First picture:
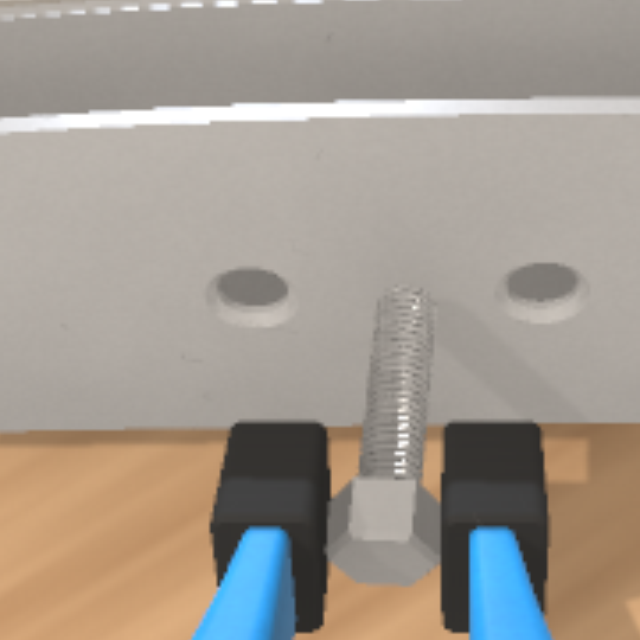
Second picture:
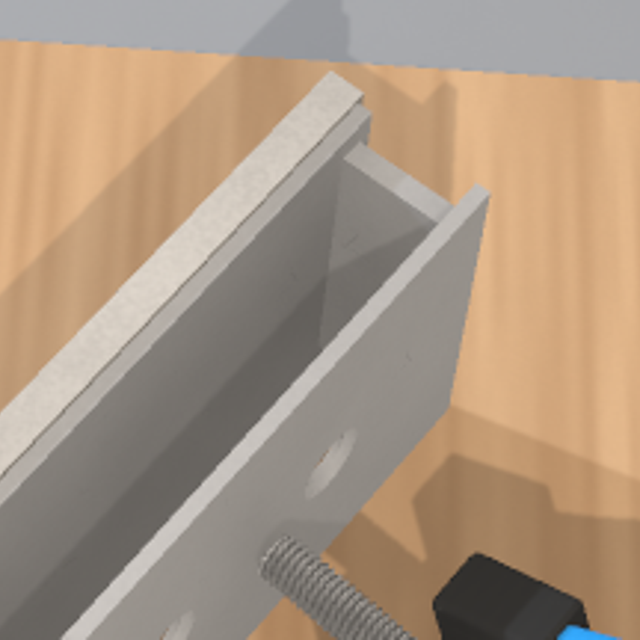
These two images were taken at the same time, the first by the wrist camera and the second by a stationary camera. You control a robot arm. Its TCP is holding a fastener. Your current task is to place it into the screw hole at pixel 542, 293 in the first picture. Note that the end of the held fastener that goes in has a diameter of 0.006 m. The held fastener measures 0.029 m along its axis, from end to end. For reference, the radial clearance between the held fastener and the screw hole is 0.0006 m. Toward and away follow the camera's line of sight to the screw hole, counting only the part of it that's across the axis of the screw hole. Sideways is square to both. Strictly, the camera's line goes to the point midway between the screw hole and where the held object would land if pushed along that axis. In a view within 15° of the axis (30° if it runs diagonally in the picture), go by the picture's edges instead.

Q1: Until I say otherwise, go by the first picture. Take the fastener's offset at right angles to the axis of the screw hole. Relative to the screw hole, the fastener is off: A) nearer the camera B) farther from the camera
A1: A
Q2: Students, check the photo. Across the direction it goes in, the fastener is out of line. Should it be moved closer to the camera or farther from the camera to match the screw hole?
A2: Farther
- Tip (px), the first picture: (406, 304)
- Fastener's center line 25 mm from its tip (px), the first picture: (385, 524)
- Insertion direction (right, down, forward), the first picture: [0.00, -0.85, 0.53]
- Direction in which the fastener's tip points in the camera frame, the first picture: [0.06, -0.85, 0.53]
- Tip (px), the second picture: (273, 553)
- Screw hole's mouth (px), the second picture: (330, 463)
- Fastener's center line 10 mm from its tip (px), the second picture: (343, 611)
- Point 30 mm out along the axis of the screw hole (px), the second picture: (552, 625)
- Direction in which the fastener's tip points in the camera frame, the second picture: [-0.72, -0.54, 0.44]
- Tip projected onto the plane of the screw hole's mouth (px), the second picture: (257, 540)
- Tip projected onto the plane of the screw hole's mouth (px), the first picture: (406, 286)
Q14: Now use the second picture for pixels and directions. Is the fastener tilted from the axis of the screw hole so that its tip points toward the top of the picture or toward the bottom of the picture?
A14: Up
